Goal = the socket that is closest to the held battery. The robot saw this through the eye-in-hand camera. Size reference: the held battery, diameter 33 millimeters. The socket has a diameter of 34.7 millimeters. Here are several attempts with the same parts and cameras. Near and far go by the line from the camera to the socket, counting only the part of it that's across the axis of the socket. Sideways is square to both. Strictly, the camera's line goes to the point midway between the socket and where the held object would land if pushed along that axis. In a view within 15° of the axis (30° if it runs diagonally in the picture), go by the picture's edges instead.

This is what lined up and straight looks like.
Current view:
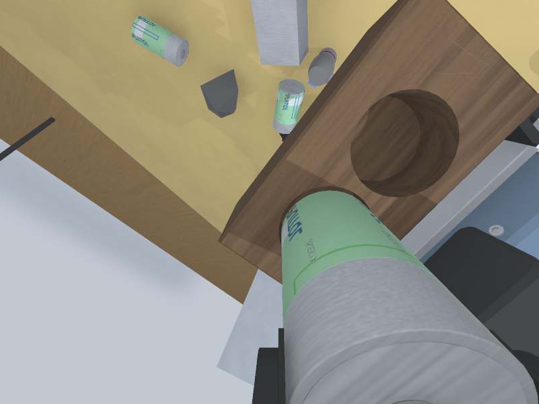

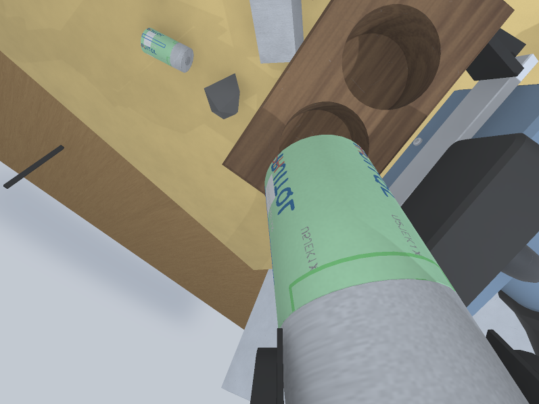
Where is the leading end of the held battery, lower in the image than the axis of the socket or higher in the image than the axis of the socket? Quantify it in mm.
10 mm lower

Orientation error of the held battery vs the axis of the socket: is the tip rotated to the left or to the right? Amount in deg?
6° left

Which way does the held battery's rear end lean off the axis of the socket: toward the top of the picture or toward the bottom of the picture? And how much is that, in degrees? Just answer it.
30° down

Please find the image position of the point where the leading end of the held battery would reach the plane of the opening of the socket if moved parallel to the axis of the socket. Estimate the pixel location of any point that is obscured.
(309, 174)

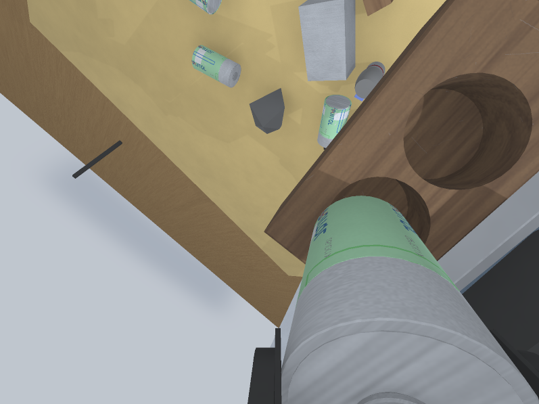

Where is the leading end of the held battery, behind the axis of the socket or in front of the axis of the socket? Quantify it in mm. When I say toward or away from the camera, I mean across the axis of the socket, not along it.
2 mm behind

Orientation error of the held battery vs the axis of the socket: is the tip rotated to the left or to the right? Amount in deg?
4° right

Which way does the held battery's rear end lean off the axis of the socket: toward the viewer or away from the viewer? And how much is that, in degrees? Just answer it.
1° away

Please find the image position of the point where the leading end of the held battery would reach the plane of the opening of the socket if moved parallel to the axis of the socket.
(359, 239)

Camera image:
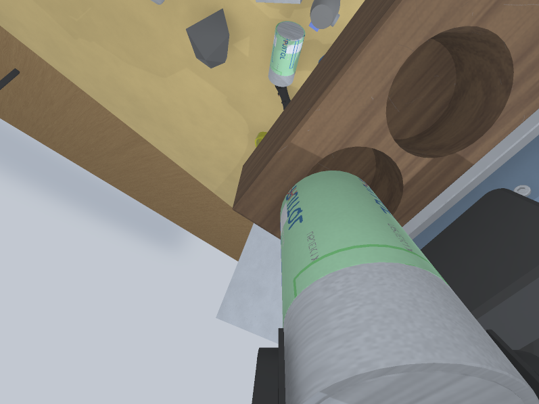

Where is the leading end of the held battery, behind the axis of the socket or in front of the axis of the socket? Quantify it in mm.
2 mm behind

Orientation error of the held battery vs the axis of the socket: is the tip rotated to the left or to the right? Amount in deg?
2° right

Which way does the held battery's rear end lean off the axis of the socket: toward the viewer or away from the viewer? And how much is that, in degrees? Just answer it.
1° toward

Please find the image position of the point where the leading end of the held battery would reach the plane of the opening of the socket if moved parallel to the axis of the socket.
(327, 214)

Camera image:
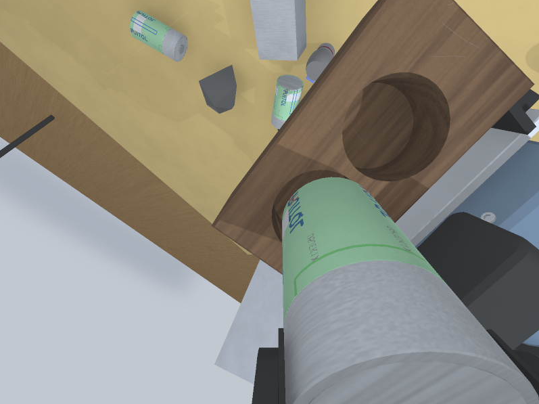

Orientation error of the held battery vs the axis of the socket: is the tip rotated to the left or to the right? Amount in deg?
3° right

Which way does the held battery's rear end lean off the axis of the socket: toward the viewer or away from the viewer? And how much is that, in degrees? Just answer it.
5° away

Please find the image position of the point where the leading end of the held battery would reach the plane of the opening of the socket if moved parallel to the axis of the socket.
(326, 216)

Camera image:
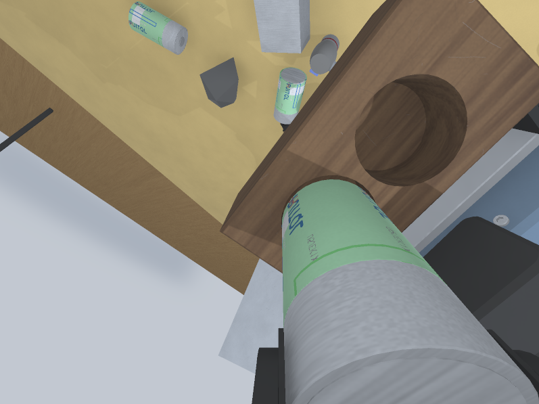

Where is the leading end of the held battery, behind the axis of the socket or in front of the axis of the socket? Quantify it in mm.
1 mm in front

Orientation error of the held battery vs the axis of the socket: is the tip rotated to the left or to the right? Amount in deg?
1° right

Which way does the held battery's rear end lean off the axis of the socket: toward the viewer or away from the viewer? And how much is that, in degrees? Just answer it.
3° away

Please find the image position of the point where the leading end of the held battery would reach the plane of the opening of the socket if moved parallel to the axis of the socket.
(327, 220)

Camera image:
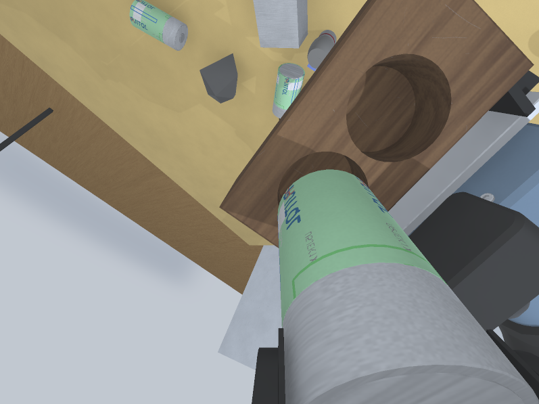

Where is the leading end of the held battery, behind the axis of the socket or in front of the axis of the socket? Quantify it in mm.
2 mm behind

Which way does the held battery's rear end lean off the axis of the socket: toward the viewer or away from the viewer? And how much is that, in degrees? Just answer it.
7° away

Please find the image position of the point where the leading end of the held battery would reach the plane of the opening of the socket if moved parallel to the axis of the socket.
(320, 203)

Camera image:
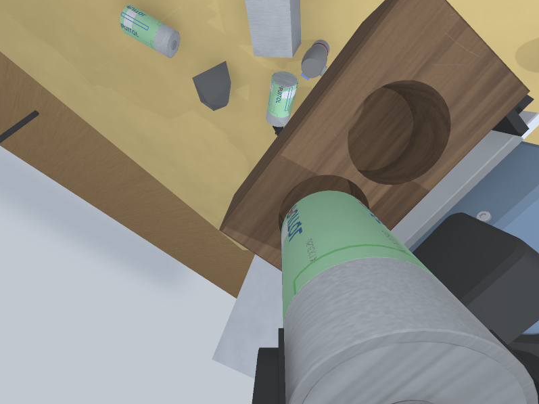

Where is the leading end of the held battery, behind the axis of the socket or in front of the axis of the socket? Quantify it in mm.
3 mm behind

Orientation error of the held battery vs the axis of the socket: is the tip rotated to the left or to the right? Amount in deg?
1° right

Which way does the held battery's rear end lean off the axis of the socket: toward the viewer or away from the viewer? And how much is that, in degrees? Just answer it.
2° toward

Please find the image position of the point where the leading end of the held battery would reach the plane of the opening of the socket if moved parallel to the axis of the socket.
(323, 226)
